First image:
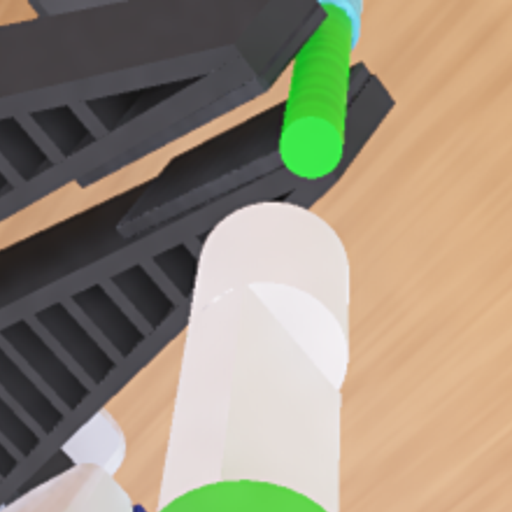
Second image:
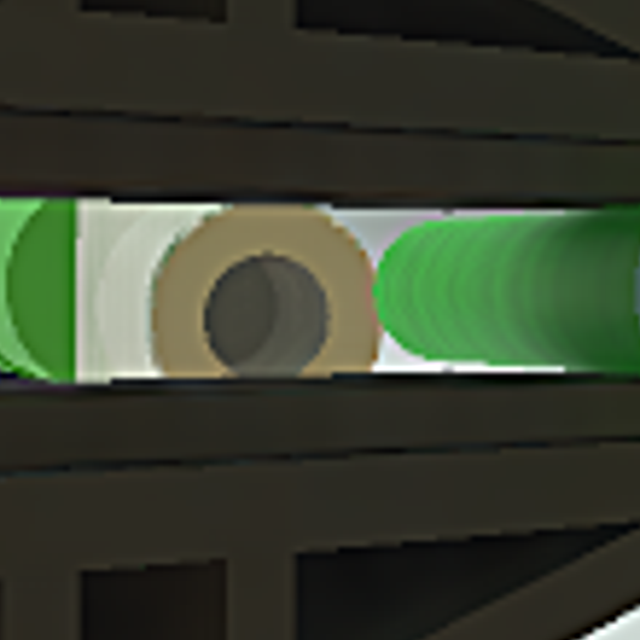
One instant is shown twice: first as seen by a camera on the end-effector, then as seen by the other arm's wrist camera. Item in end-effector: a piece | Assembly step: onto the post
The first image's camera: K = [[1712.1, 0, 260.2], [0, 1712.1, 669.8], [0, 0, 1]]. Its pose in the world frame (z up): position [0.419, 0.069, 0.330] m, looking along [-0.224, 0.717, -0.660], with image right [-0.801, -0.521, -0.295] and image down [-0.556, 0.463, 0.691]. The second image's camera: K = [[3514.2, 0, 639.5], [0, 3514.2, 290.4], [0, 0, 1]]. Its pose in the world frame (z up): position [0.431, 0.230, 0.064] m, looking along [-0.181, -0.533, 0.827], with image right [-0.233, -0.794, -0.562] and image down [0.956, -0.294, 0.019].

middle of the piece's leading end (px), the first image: (274, 272)
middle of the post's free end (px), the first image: (311, 147)
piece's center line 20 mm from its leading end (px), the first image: (262, 397)
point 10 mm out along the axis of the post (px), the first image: (306, 187)
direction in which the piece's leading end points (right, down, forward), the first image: [0.05, -0.63, 0.78]
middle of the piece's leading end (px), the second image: (267, 318)
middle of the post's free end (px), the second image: (442, 290)
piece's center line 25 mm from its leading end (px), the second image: (171, 297)
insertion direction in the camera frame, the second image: [0.31, 0.00, -0.95]
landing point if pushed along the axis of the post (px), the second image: (418, 323)
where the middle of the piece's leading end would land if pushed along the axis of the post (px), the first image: (293, 142)
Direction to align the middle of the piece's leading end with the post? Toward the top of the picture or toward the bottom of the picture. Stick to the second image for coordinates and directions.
up
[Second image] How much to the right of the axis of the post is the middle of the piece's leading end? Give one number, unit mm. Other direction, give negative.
-1
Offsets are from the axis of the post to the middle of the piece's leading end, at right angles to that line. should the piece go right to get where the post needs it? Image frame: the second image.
yes
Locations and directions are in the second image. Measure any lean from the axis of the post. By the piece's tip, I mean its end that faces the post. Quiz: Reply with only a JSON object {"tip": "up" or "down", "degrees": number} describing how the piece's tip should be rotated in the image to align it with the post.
{"tip": "up", "degrees": 2}
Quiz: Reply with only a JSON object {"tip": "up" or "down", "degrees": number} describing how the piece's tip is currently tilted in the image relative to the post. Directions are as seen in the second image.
{"tip": "down", "degrees": 2}
